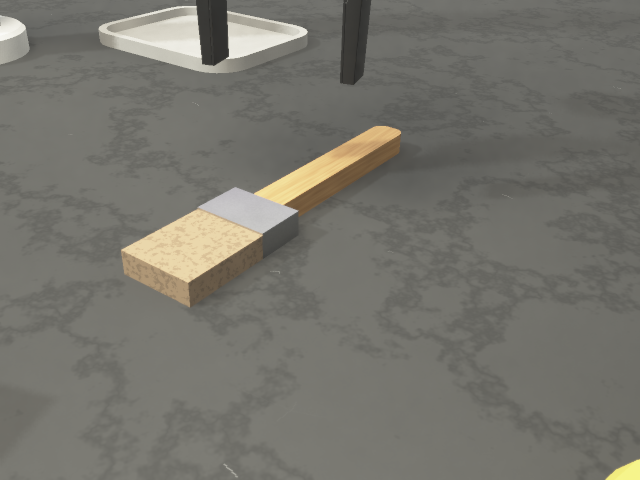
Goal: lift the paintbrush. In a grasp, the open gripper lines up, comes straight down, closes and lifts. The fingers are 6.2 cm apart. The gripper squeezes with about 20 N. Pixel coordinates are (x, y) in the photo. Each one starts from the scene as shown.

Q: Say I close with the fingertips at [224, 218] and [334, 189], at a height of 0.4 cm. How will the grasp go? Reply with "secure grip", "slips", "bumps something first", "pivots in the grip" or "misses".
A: bumps something first

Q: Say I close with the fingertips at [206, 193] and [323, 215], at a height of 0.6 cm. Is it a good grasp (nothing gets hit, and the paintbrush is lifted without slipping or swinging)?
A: Yes.

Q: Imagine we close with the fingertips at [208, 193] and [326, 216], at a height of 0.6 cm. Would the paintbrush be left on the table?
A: No.

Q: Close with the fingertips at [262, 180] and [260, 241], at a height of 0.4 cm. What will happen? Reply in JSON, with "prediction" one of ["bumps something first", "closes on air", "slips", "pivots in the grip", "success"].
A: {"prediction": "bumps something first"}

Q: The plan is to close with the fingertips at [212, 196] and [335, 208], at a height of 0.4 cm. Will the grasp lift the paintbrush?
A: Yes

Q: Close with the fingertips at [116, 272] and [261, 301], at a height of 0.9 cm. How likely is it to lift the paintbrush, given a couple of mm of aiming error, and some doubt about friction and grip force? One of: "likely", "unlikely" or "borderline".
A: unlikely
